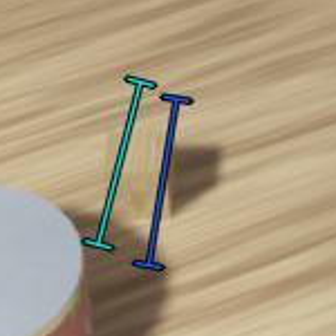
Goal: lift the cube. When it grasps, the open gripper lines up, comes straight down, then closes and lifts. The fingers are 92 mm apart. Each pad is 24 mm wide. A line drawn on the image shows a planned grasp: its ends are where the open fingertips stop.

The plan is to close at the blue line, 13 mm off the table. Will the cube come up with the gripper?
Yes
